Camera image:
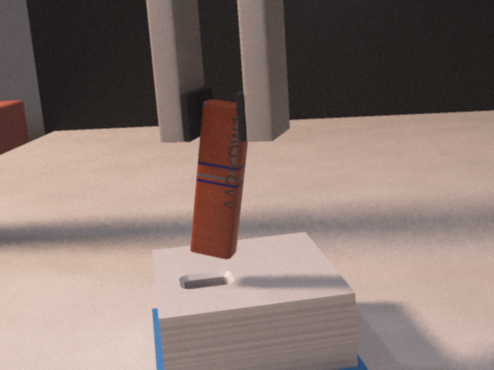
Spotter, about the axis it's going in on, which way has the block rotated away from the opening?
Clockwise
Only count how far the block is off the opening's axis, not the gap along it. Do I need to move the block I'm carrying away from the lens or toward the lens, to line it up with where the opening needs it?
I need to move it away from the lens.
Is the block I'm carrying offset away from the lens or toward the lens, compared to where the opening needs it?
It's offset toward the lens.
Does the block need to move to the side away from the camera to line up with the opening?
Yes
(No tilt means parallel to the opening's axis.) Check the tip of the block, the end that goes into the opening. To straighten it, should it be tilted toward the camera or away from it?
Toward the camera
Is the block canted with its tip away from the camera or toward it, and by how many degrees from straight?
Tip away from the camera, 2°
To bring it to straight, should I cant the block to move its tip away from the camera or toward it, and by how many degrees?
Tip toward the camera, 2°
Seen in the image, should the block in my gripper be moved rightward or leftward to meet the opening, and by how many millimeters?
Leftward, 3.1 mm
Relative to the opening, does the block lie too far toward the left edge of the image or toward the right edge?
It lies too far toward the right edge.
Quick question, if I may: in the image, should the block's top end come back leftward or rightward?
It should come back 10° leftward.
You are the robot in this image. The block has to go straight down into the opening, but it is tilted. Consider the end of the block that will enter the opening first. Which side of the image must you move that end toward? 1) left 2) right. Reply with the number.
2
